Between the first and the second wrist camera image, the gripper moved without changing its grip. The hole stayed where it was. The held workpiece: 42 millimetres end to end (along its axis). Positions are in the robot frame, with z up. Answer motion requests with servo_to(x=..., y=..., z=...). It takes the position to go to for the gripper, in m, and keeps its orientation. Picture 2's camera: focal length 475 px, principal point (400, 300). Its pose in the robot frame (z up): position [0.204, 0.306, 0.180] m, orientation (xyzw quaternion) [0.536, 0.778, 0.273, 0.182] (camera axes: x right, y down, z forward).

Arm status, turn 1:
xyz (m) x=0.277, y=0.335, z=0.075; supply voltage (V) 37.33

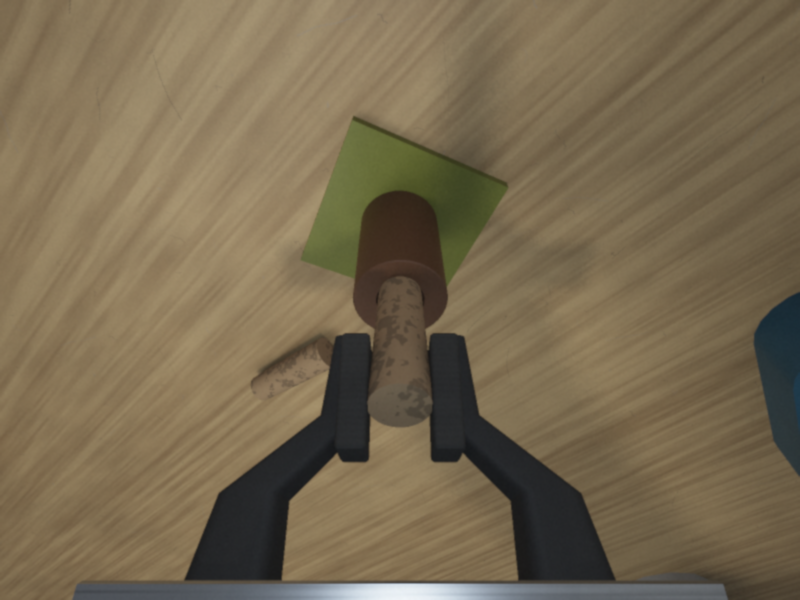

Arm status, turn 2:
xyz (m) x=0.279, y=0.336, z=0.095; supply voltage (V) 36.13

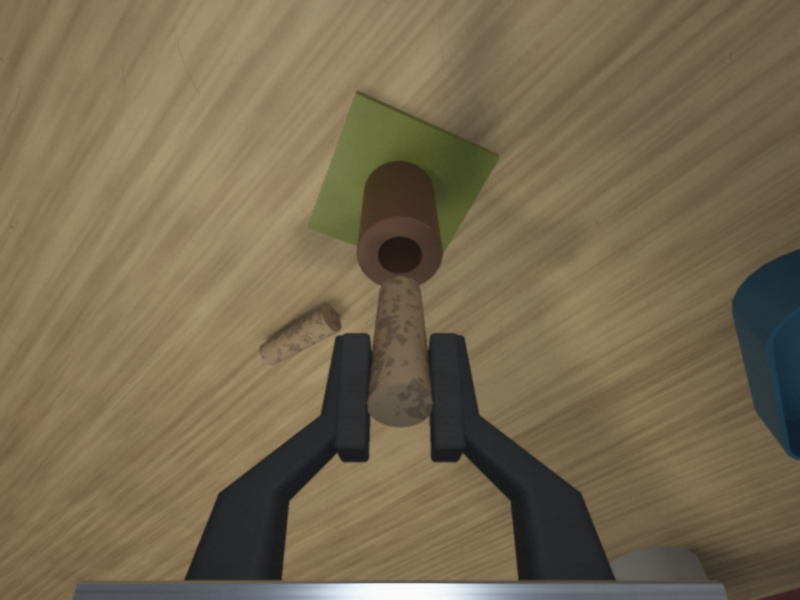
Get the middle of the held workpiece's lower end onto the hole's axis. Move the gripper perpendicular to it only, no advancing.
servo_to(x=0.280, y=0.337, z=0.095)

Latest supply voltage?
36.13 V
